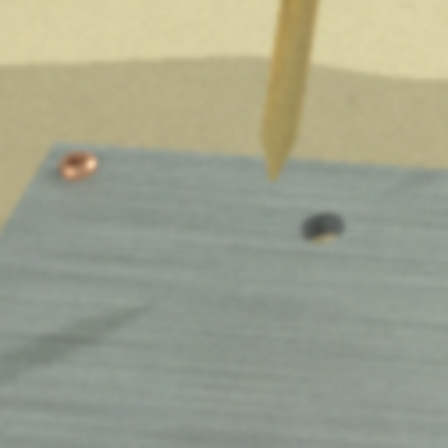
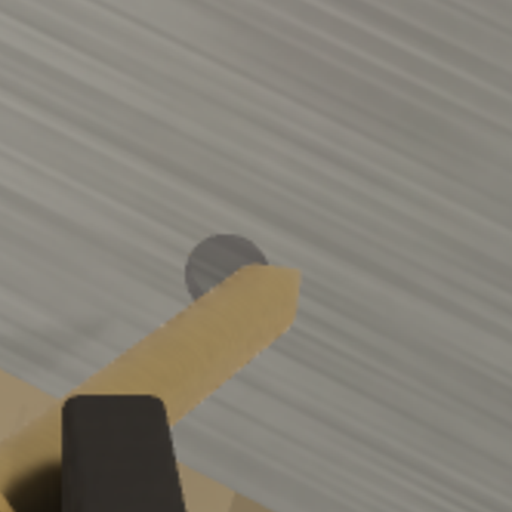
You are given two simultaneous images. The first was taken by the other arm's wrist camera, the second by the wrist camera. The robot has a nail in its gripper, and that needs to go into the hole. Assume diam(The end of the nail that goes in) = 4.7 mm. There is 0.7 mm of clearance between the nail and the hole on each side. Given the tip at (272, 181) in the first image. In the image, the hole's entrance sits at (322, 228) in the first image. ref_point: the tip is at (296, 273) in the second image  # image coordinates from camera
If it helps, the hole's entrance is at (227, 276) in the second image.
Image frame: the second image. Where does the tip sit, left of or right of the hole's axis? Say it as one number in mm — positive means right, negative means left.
4
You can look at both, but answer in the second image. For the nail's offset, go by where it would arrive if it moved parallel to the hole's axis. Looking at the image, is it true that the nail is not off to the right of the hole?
No
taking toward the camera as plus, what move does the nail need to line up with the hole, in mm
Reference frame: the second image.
-5 mm
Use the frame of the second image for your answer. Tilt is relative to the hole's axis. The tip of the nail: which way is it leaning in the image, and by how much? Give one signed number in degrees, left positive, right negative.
-14°
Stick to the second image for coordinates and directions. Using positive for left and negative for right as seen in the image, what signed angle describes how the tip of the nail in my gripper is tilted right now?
-14°
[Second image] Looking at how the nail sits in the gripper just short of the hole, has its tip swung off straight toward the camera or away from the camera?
Its tip has swung 4° toward the camera.
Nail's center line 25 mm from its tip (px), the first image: (297, 14)
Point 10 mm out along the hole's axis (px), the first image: (312, 168)
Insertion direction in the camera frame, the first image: [0.02, 0.82, 0.57]
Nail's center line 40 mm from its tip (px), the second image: (43, 470)
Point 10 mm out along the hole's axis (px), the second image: (214, 315)
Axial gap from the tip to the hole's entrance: 12 mm
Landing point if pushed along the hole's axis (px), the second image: (306, 228)
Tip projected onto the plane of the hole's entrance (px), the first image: (285, 254)
